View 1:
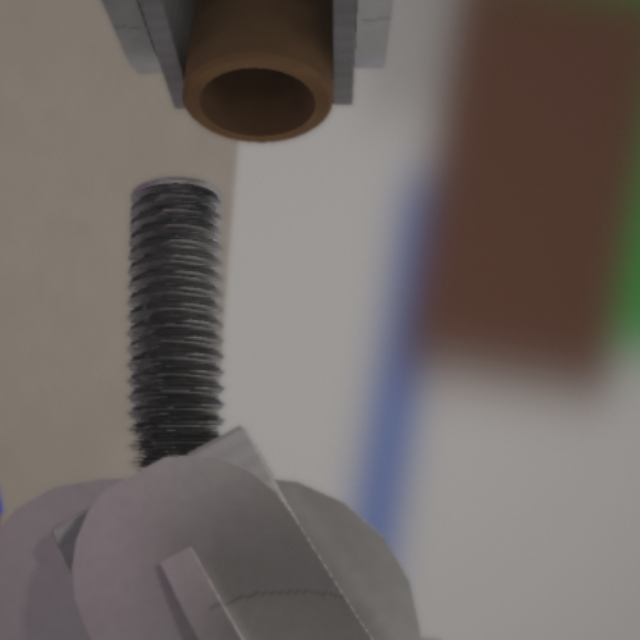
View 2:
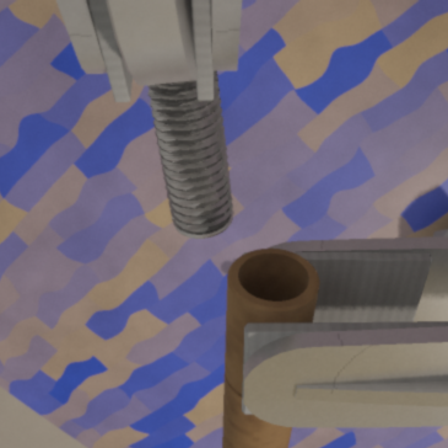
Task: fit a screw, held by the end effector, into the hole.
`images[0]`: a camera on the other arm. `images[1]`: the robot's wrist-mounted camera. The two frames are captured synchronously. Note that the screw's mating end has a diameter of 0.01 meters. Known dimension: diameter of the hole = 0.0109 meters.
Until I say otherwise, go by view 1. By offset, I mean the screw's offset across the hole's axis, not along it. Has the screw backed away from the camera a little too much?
Yes

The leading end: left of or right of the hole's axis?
left

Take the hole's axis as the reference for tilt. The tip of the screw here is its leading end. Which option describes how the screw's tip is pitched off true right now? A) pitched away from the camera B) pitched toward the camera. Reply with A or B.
B

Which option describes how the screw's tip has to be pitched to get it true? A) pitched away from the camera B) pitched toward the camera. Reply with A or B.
A

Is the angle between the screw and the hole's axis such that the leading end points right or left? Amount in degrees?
left, 4°

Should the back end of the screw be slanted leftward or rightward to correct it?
It should be slanted leftward.
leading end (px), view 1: [176, 193]
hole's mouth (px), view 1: [257, 104]
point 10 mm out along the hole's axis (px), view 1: [251, 196]
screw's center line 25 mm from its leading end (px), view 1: [176, 432]
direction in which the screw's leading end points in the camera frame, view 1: [-0.05, -0.98, 0.20]
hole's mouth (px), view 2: [273, 276]
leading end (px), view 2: [203, 219]
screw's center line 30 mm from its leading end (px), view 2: [177, 44]
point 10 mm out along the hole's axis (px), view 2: [279, 223]
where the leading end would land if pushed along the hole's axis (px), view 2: [203, 236]
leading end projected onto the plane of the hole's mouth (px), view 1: [179, 166]
